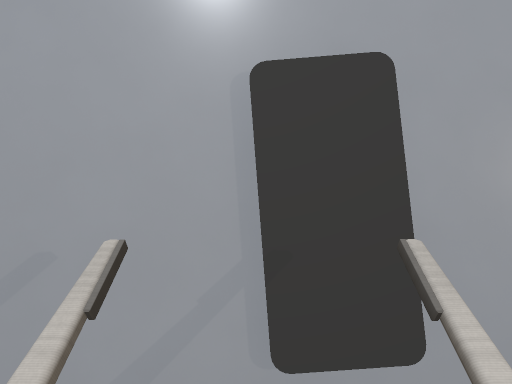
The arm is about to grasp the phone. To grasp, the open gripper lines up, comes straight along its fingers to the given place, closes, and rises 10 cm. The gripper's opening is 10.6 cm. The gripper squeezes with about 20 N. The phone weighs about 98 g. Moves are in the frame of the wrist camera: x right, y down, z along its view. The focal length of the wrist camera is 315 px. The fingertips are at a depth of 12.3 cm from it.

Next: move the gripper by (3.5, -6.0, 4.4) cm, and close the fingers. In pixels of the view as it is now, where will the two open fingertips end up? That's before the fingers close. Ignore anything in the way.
(225, 117) and (426, 116)

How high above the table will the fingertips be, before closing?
0.9 cm

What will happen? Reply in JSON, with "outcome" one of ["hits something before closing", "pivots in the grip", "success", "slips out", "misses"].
{"outcome": "success"}
